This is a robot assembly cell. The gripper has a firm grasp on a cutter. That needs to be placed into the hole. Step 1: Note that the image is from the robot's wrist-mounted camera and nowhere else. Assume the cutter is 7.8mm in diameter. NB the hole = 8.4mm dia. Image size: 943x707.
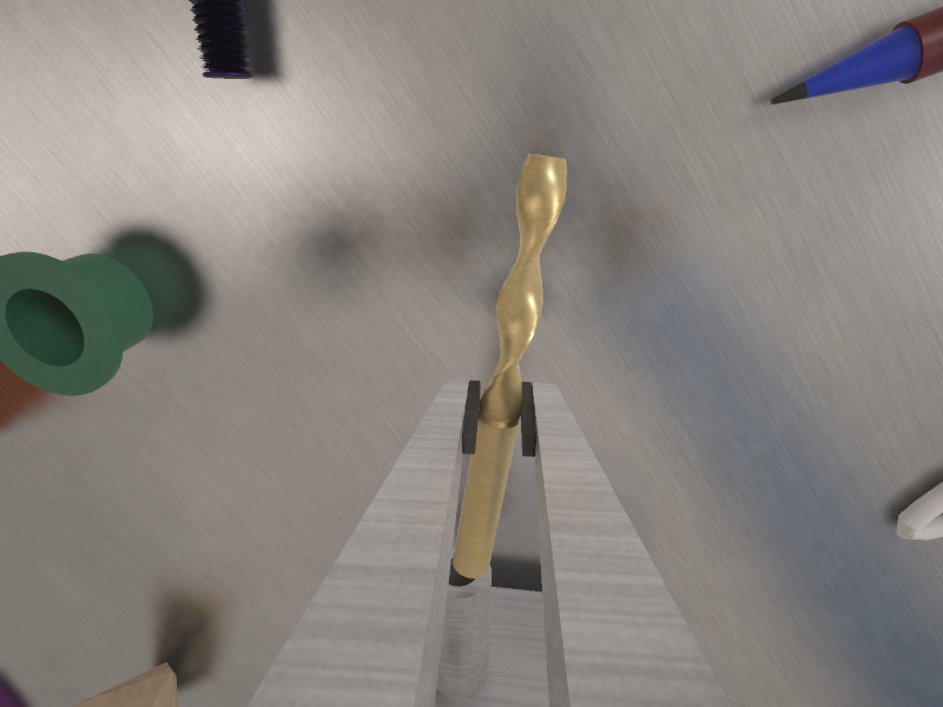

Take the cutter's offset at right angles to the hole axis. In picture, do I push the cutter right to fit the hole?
No
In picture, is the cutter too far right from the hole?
Yes
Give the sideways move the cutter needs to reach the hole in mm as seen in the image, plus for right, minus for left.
-2 mm
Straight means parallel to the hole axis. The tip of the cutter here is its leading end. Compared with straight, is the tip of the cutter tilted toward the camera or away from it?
The tip is tilted 2° toward the camera.
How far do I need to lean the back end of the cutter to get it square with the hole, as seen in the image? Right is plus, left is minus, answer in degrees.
-8°
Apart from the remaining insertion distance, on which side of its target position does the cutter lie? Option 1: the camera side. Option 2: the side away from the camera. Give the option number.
1
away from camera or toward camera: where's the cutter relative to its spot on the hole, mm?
toward camera, 4 mm
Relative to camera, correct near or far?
Far
